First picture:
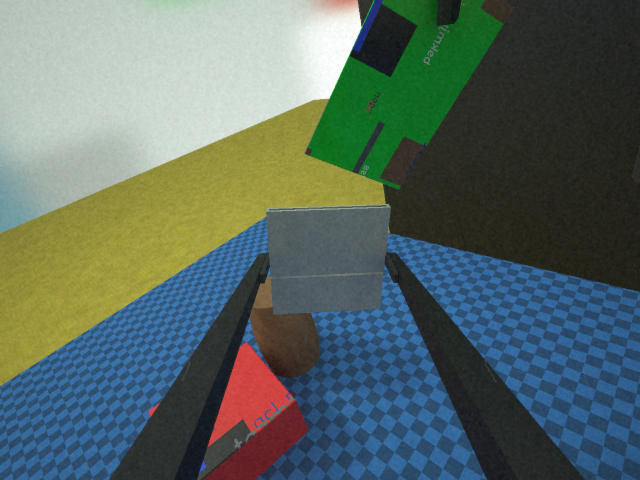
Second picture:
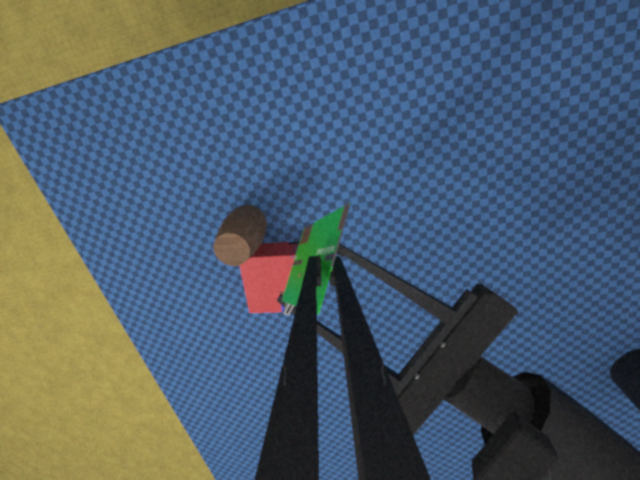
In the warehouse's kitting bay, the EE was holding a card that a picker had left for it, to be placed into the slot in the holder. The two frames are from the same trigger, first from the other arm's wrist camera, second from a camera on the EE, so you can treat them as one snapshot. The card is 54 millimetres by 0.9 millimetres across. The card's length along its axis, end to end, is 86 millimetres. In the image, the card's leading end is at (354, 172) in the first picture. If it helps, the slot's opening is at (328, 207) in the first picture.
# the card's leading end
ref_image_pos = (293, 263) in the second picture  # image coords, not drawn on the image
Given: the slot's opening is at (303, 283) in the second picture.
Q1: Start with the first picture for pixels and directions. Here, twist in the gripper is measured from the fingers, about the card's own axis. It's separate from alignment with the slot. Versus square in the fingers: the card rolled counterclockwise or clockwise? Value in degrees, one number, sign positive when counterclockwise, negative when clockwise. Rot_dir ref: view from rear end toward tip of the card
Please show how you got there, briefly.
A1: Across its tip, its midline runs from (307, 154) to (396, 188)
Square in the fingers, that would run from (312, 162) to (388, 181)
So it's rolled about 18° clockwise
Final answer: -18
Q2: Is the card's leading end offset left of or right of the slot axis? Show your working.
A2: Tip at (354, 172), slot at (328, 207)
Gap along the axis ≈ 12.1 mm
Pushed straight in, it lands at (352, 196)
Its miss has a component of 23.8 px right
Scale that way ≈ 2.08 px/mm
Offset = 23.8 / 2.08 = 11.4 mm
Final answer: Right
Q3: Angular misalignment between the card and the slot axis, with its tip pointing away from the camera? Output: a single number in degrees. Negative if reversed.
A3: 1
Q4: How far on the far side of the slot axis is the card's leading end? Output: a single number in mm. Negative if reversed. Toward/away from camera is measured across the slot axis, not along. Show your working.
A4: The first picture: tip at (354, 172), slot at (328, 207)
The second picture: tip at (293, 263), slot at (303, 283)
Let g be the gap along the axis, d the offset away from the first picture's camera, and s the offset to the right in the first picture
s ≈ 11.4 mm
In the first picture it looks 17.3 mm out along the axis: 0.93 g + 0.38 d - 0.02 s = 17.3
In the second picture it looks -7.7 mm across the axis (right is positive): -0.84 d + 0.54 s = -7.7
Solving: g = 12.1 mm, d = 16.5 mm
Final answer: 16.5
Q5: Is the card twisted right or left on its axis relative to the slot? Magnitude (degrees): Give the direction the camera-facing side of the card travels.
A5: 7° right
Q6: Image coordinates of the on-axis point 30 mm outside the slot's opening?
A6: (329, 142)
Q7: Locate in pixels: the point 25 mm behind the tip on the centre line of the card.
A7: (380, 124)
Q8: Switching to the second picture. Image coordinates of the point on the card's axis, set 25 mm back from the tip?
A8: (302, 262)
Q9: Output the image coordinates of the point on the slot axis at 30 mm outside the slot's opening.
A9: (301, 299)
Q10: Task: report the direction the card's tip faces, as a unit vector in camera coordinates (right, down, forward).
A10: [-0.27, 0.13, 0.96]
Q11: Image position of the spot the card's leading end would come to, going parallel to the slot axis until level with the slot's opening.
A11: (294, 258)
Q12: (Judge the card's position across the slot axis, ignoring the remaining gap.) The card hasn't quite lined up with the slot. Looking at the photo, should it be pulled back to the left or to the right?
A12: It should be pulled back to the right.
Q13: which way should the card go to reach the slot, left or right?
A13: right
